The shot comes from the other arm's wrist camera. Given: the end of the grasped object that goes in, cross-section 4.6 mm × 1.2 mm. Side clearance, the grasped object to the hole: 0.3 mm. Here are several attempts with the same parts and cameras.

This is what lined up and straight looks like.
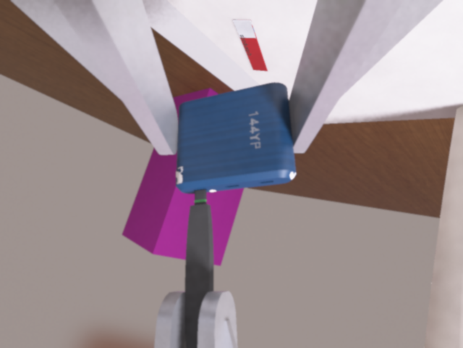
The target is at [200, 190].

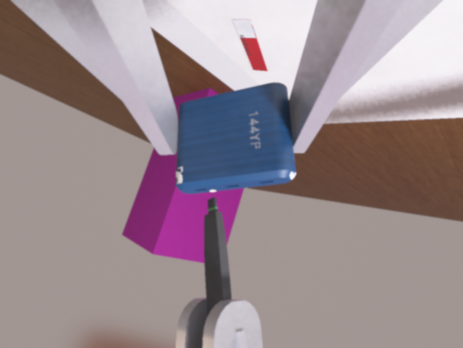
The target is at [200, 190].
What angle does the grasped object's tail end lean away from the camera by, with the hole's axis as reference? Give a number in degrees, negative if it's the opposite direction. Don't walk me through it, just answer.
-2.0
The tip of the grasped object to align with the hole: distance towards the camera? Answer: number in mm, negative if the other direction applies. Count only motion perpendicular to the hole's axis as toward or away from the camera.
+1.8
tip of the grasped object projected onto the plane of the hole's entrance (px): [211, 191]

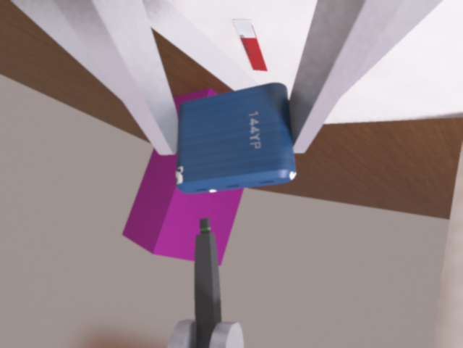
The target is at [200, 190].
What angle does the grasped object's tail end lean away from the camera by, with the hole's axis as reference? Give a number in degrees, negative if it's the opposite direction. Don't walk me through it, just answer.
+1.8
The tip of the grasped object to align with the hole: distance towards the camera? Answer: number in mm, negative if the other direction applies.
+3.4
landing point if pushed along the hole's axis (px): [204, 192]

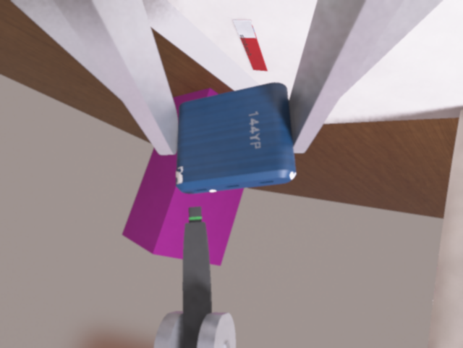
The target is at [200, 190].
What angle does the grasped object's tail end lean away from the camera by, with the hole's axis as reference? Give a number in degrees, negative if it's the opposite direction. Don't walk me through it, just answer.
+1.8
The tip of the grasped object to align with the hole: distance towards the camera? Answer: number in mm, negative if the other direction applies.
-0.8
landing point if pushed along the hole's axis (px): [195, 189]

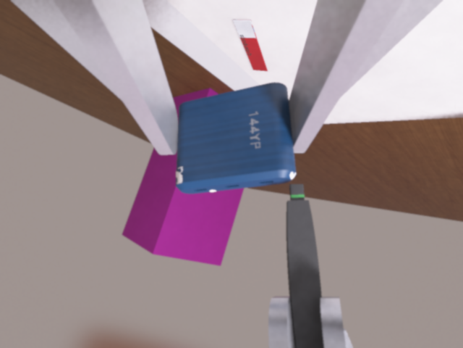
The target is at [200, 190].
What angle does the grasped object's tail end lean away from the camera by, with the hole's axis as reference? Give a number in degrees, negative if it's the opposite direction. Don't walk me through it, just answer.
+0.6
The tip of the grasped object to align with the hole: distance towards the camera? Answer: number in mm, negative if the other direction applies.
-8.4
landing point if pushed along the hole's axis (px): [295, 179]

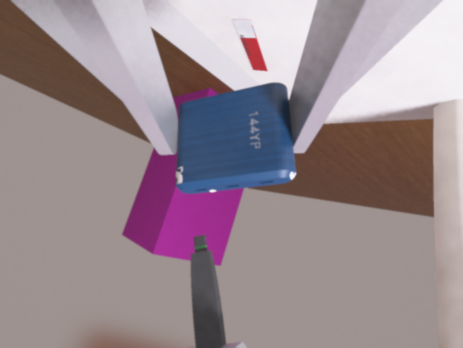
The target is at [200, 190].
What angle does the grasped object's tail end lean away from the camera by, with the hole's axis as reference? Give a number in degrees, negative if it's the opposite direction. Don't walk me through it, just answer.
-3.4
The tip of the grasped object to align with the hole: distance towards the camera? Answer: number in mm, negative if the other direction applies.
+1.4
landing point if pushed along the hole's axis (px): [200, 191]
